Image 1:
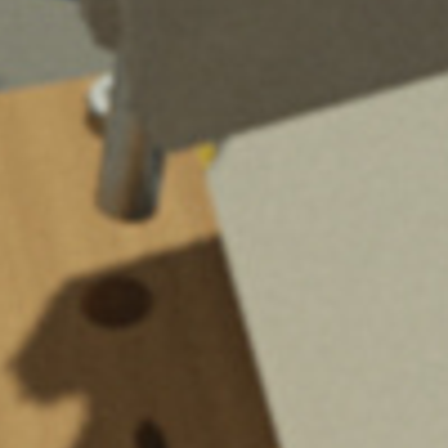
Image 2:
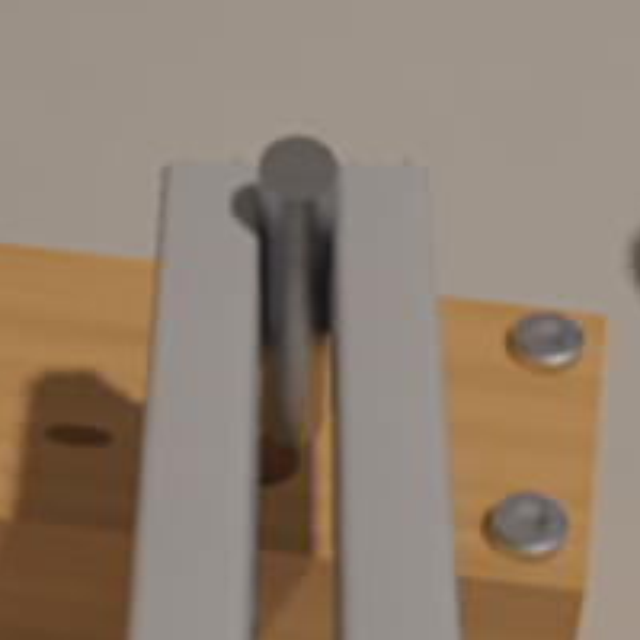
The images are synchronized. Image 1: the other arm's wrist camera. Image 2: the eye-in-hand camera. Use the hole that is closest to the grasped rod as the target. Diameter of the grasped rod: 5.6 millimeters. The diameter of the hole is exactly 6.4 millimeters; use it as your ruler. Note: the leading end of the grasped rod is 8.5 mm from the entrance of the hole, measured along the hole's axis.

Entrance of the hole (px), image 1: [117, 302]
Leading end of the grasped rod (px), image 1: [126, 203]
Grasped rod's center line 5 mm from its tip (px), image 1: [134, 155]
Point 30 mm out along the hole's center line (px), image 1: [80, 24]
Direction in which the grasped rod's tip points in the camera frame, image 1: [-0.17, 0.71, 0.68]
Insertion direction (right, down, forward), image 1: [0.06, 0.65, 0.76]
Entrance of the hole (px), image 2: [265, 458]
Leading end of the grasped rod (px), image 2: [292, 416]
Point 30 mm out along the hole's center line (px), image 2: [262, 213]
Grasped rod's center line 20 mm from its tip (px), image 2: [295, 296]
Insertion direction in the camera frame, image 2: [-0.05, 0.70, 0.71]
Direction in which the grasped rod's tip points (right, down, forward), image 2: [-0.07, 0.51, 0.86]
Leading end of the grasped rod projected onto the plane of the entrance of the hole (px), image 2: [292, 479]
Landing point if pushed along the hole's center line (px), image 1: [135, 275]
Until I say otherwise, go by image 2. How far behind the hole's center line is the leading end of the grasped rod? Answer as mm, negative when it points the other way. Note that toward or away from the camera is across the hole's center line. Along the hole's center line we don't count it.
-2.5
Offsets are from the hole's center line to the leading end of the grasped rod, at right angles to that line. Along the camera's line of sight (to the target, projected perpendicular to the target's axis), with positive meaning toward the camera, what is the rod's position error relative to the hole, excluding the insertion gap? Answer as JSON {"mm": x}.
{"mm": 2.5}
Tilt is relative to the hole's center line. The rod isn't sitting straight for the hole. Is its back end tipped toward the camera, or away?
Toward
